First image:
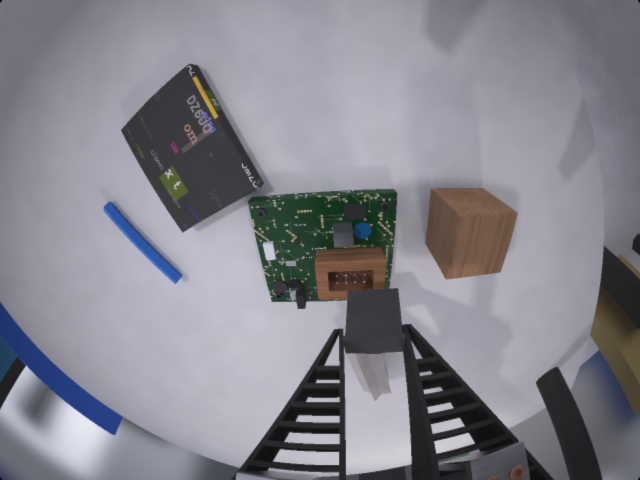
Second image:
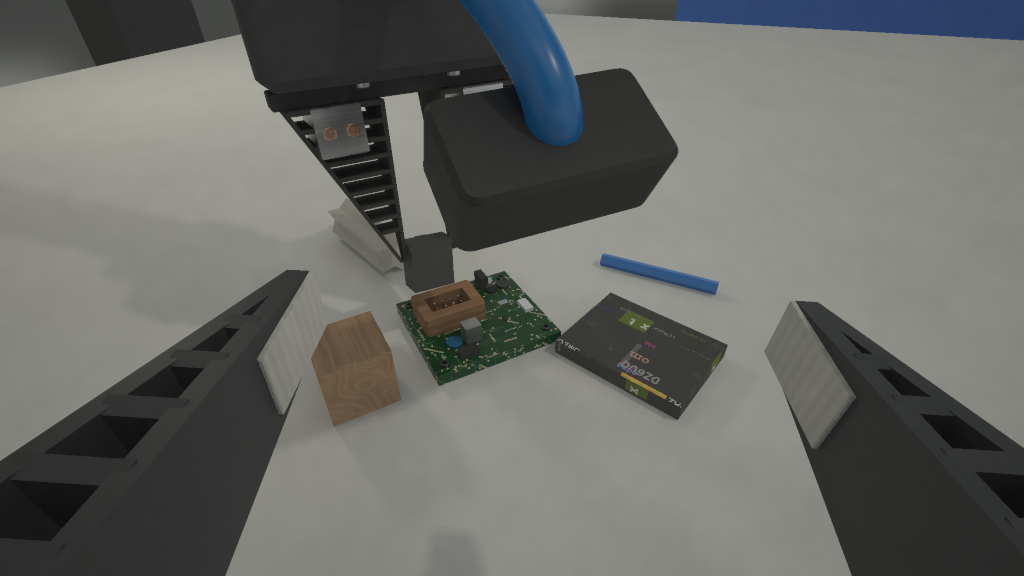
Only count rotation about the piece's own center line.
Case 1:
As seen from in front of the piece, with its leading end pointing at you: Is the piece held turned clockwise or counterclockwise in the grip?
clockwise
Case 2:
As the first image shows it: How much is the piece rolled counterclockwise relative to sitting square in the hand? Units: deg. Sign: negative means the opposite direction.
5.8
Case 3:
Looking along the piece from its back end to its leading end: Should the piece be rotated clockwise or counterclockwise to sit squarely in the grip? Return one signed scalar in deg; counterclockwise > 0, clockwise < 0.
-5.8
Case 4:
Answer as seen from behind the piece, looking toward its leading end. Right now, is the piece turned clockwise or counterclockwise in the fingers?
counterclockwise
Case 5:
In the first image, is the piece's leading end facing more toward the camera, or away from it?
away
